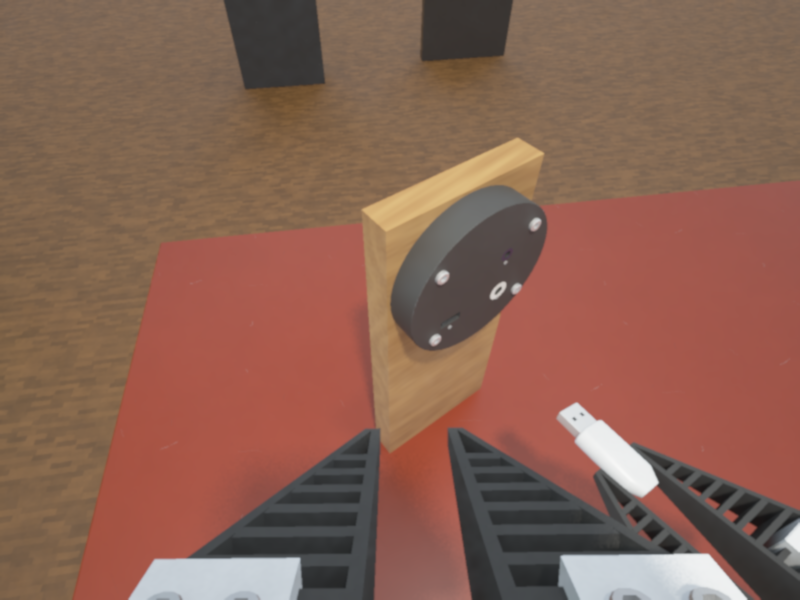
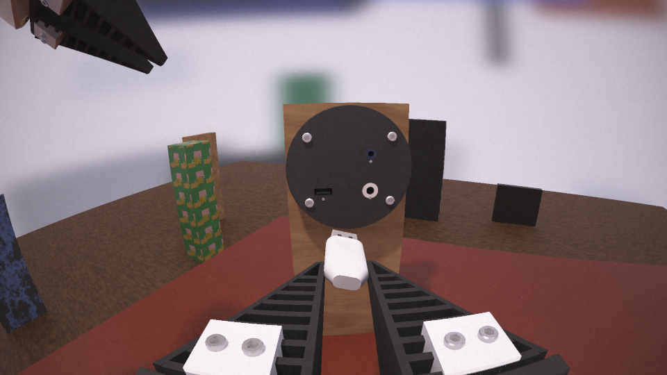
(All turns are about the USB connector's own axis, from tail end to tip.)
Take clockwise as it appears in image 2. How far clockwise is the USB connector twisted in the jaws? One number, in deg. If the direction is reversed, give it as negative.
+14

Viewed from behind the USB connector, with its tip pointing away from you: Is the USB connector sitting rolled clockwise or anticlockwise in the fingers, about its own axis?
clockwise

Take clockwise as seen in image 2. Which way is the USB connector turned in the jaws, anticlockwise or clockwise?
clockwise

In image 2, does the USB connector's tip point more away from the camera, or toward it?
away

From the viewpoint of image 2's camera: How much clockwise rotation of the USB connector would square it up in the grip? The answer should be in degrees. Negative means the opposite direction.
-14
